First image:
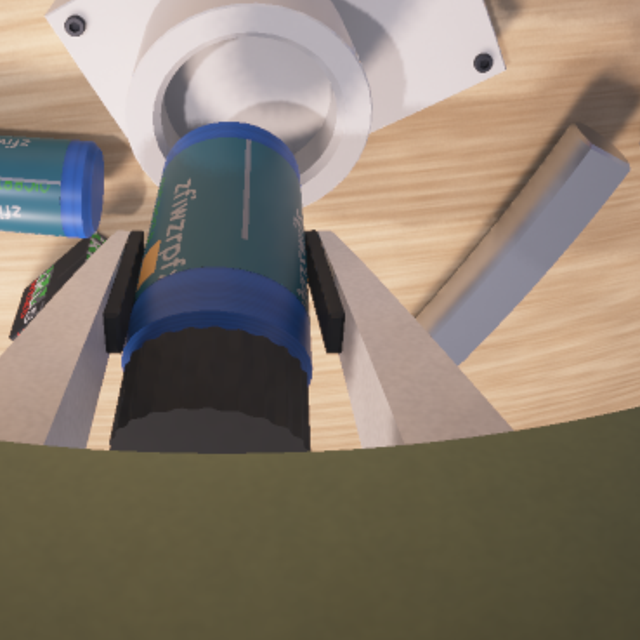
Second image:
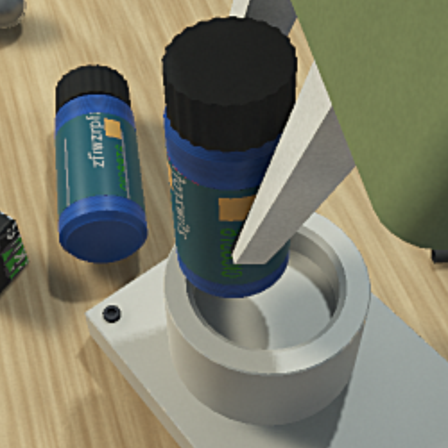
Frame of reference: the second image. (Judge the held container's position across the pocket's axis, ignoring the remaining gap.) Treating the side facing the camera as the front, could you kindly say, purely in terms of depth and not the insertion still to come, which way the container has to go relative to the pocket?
Toward the front
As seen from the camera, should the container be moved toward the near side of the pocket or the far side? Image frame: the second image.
near
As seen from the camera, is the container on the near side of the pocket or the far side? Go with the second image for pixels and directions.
far
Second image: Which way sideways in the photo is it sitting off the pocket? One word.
left
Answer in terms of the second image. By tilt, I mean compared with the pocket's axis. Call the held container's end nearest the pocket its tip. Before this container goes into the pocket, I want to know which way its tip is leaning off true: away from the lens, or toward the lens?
Toward the lens
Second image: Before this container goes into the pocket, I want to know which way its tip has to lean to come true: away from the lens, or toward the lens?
Away from the lens
